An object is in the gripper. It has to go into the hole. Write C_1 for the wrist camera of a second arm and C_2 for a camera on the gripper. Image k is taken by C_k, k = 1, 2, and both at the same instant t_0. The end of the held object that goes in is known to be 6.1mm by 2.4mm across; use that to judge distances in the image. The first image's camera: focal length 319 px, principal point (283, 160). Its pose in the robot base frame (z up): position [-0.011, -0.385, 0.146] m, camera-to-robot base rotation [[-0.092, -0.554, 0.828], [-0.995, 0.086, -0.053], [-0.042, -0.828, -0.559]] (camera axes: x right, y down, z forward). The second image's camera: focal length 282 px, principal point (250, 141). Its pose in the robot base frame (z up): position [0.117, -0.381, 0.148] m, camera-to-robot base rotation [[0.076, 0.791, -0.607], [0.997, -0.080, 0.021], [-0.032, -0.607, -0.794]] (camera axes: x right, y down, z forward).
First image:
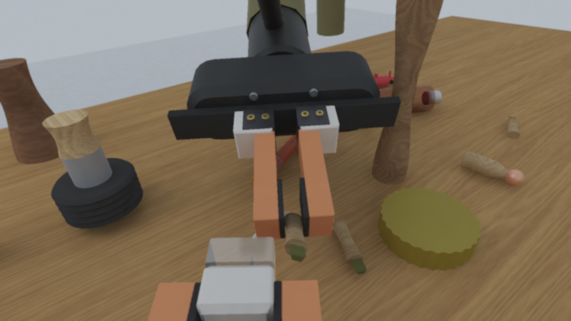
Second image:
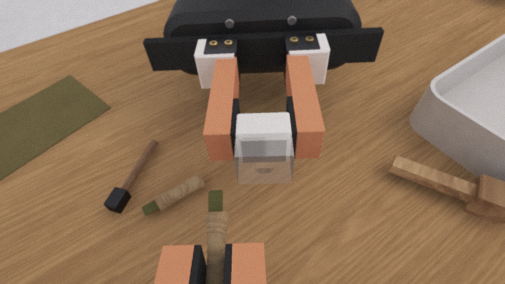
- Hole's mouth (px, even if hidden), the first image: (244, 253)
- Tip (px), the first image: (297, 258)
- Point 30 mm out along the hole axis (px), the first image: (250, 192)
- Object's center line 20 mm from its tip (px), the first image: (294, 234)
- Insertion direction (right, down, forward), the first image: [0.01, 0.62, -0.78]
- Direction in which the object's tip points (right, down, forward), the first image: [0.02, 0.21, -0.98]
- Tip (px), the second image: (216, 190)
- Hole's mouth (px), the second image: (264, 170)
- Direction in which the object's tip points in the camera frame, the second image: [-0.03, -0.96, 0.27]
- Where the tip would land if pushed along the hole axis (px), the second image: (217, 183)
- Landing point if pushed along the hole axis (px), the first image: (297, 265)

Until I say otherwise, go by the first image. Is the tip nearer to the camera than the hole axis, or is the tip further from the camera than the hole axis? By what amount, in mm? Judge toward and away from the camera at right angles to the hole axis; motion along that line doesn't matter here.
7.0 mm further

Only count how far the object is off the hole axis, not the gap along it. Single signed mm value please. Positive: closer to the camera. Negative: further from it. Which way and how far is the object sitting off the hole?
-7.0

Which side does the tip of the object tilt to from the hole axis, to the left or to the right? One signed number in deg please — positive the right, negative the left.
0

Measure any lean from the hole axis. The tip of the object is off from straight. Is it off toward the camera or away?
toward

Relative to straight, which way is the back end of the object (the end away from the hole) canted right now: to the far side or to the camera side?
Far side
